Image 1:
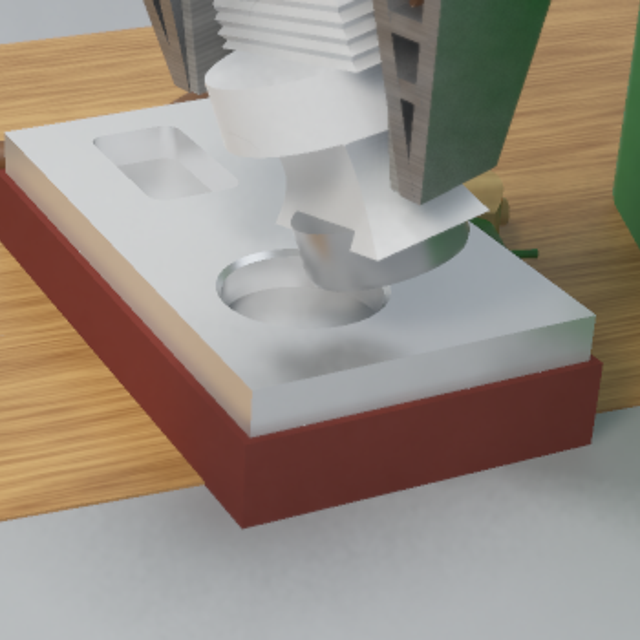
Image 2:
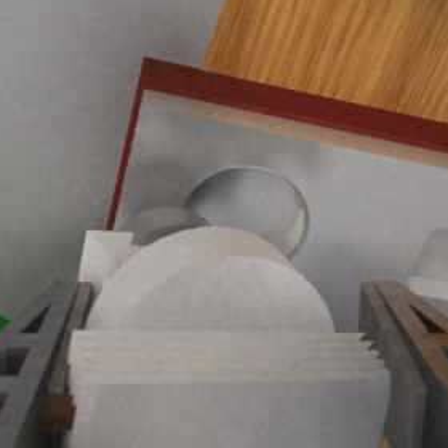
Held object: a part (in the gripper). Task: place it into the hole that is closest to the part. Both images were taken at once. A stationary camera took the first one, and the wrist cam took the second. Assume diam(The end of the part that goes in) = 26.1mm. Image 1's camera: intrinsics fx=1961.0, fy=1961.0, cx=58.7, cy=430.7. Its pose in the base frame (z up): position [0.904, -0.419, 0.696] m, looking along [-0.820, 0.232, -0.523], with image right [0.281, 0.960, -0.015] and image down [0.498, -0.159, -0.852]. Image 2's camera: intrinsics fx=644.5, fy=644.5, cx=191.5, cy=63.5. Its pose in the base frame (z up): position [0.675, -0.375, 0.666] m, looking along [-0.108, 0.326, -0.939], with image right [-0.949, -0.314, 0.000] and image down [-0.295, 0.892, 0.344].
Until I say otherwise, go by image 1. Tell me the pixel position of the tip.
[389, 257]

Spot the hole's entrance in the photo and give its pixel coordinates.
[302, 287]

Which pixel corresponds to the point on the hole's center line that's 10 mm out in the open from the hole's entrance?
[306, 232]

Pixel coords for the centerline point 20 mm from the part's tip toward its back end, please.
[355, 137]

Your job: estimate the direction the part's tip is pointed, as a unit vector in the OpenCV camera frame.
[0.32, 0.88, 0.36]

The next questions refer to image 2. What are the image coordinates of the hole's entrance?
[243, 224]

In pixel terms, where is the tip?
[159, 266]

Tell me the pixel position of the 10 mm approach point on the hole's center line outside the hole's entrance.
[246, 253]

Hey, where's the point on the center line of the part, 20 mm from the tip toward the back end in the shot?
[189, 321]

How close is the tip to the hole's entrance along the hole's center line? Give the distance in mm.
12 mm

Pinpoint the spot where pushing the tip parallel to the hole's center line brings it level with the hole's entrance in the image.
[162, 231]

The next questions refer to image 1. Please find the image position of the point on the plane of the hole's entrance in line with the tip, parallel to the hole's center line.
[383, 324]

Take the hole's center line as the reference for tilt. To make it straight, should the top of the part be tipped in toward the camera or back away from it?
It should be tipped 6.6 degrees in toward the camera.

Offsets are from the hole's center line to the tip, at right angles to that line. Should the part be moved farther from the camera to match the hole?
Yes

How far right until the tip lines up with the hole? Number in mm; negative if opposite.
-13

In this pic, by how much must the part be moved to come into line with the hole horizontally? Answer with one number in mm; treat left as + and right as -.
+13 mm

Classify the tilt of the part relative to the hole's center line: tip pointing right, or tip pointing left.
Right

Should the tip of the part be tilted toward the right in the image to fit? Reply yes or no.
no
